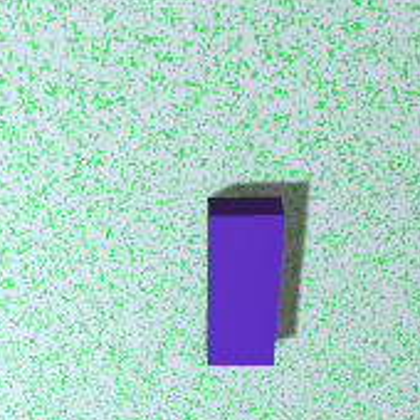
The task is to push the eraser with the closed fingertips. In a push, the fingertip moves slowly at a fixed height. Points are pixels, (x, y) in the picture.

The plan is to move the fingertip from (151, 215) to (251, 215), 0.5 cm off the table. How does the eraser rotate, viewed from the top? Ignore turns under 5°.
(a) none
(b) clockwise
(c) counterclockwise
b

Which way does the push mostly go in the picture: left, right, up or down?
right
